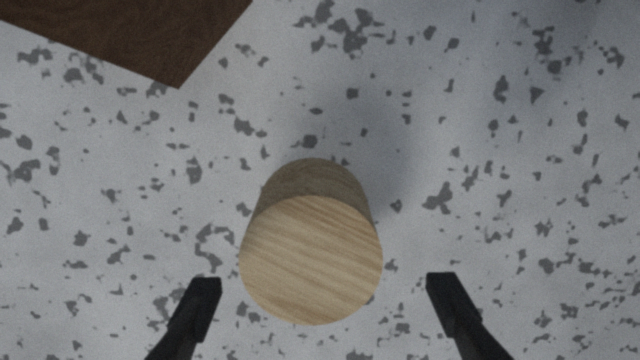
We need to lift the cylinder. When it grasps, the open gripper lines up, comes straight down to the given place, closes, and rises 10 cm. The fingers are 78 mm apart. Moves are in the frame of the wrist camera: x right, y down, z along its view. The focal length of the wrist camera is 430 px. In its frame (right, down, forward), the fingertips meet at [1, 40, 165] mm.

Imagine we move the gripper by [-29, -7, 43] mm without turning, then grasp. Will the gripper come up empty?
Yes

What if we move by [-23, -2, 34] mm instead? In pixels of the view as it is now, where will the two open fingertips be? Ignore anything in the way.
[190, 263] and [358, 260]

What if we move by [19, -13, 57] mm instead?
[283, 232] and [434, 229]
